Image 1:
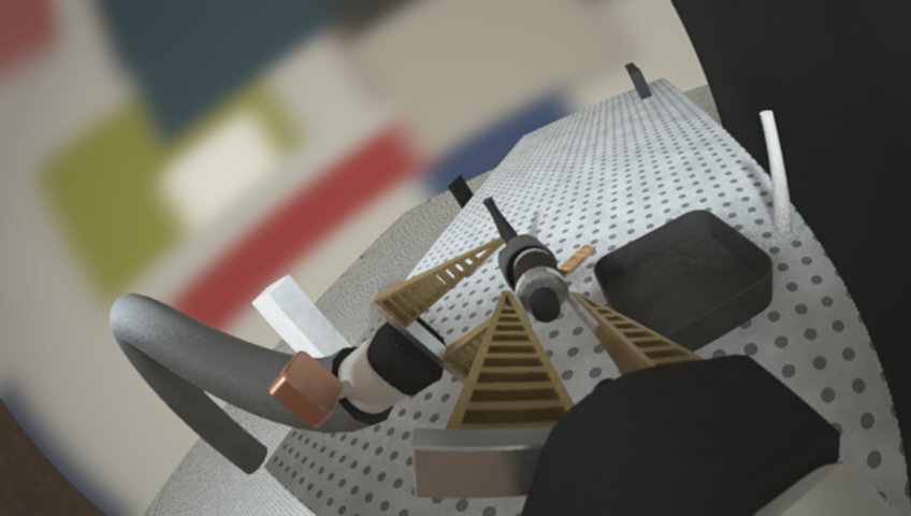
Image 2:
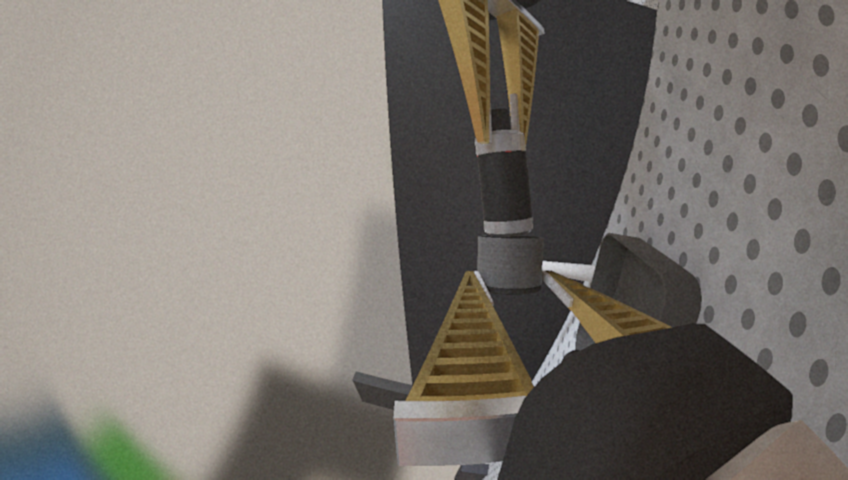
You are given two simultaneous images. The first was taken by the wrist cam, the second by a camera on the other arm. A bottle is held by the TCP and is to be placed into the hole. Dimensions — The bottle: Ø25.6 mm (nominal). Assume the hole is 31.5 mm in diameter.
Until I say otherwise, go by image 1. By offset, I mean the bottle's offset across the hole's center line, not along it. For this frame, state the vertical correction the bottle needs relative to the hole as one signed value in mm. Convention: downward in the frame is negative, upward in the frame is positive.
-1.9 mm
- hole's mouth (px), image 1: [531, 270]
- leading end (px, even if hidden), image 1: [534, 268]
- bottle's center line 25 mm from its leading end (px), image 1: [538, 281]
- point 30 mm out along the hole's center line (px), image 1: [544, 287]
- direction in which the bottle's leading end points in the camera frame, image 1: [0.15, -0.26, 0.95]
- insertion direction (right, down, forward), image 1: [-0.02, -0.28, 0.96]
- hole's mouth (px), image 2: [510, 236]
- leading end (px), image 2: [509, 233]
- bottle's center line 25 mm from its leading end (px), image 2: [505, 185]
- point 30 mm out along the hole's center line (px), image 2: [510, 179]
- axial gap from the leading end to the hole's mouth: 1.9 mm
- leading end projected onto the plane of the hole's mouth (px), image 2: [509, 236]
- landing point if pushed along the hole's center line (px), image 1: [533, 267]
